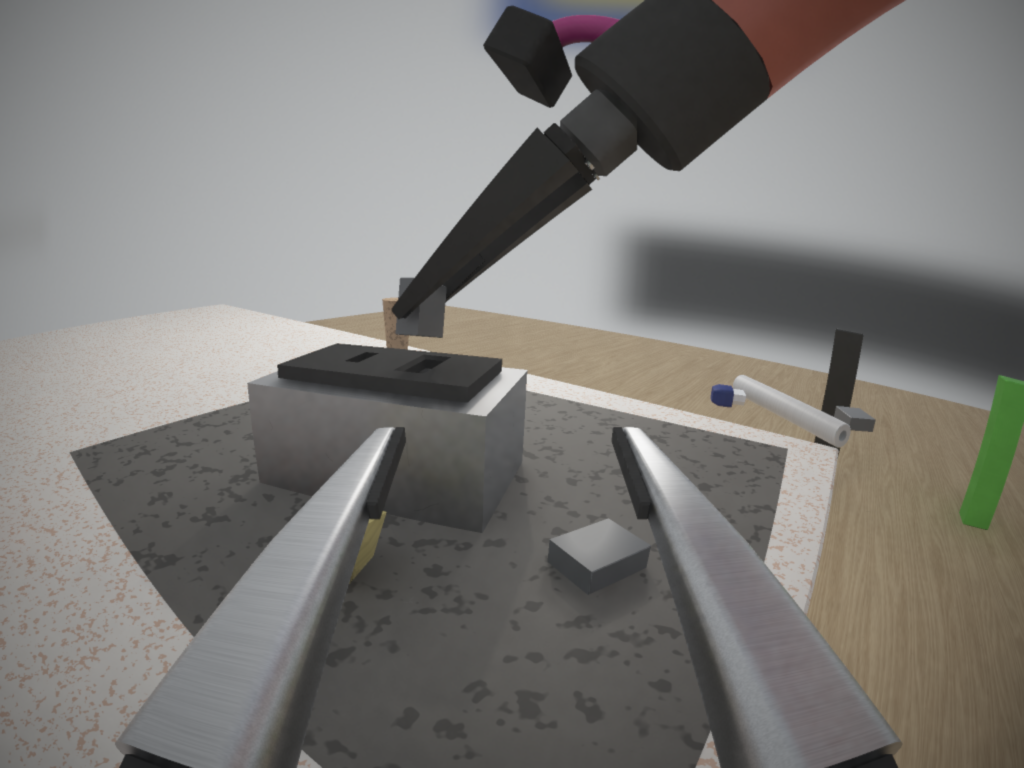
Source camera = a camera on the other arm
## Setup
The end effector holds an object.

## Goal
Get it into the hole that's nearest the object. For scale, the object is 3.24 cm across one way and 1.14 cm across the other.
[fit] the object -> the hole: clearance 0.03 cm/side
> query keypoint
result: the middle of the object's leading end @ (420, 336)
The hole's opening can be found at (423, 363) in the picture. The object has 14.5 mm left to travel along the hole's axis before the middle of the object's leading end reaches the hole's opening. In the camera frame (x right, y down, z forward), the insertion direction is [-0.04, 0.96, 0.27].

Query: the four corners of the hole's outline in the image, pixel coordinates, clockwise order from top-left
(398, 369), (425, 355), (446, 357), (421, 372)

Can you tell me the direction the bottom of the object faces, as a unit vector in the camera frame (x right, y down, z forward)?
[-0.07, 0.99, 0.07]

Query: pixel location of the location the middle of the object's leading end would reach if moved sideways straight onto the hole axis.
(423, 335)

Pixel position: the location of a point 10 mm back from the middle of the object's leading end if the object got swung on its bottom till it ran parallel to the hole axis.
(420, 316)

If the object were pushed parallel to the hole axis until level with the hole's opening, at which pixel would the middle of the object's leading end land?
(420, 365)

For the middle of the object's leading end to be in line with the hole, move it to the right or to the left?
right

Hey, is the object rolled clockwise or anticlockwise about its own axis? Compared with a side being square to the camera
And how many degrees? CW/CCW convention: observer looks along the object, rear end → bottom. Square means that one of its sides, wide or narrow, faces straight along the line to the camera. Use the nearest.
clockwise, 23.6 degrees

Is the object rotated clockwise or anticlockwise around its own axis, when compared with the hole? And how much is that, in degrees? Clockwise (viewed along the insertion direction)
clockwise, 0.4 degrees

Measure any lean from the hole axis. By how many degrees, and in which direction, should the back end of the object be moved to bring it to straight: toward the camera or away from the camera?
11.4°, toward the camera

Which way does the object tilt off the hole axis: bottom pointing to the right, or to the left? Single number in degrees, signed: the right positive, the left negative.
-3.6

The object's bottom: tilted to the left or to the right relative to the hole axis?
left

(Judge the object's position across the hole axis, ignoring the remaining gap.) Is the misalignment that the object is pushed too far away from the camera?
No

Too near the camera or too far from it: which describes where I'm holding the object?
Too near the camera.

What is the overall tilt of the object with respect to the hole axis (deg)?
11.9 degrees
